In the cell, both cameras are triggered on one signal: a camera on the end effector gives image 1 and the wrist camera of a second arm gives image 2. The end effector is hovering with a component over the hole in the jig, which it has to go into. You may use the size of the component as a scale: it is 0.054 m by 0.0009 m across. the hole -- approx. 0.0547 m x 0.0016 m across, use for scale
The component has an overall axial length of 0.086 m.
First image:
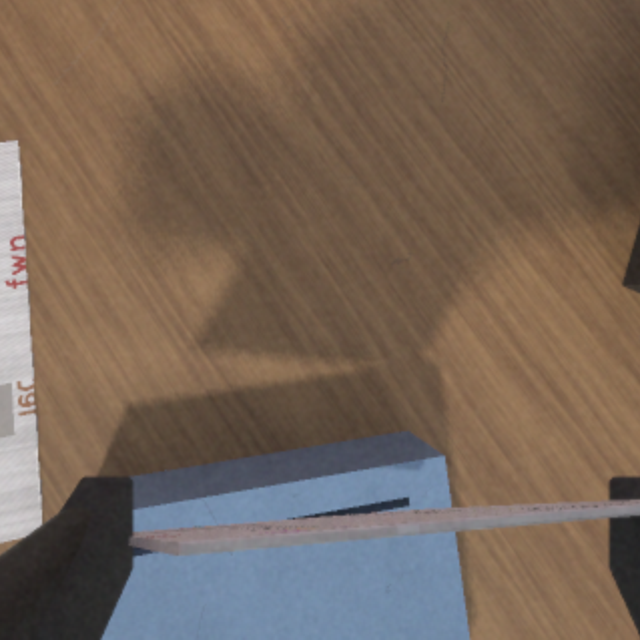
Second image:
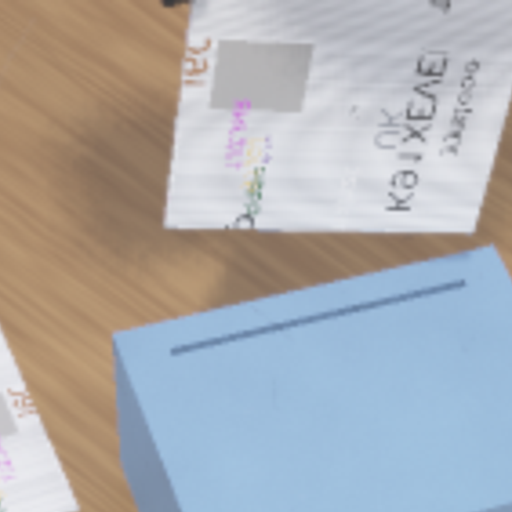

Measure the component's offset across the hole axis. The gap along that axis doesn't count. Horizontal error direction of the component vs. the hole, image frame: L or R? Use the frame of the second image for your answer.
L
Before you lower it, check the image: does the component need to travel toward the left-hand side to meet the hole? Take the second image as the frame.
No
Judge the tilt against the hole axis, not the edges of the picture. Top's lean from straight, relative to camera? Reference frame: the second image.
14° away from the camera.
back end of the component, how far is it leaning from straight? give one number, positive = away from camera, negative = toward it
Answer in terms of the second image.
+14°
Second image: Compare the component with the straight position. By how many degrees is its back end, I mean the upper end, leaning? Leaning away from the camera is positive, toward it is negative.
+14°
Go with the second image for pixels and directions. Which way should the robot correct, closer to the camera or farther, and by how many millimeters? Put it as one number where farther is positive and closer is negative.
-4 mm
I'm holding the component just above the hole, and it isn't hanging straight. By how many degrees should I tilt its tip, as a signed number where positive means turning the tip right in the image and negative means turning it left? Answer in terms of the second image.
6°
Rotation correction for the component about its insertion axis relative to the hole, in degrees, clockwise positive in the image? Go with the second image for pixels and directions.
-6
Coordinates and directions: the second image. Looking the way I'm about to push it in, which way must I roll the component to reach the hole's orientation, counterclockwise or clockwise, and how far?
Counterclockwise, 6°.
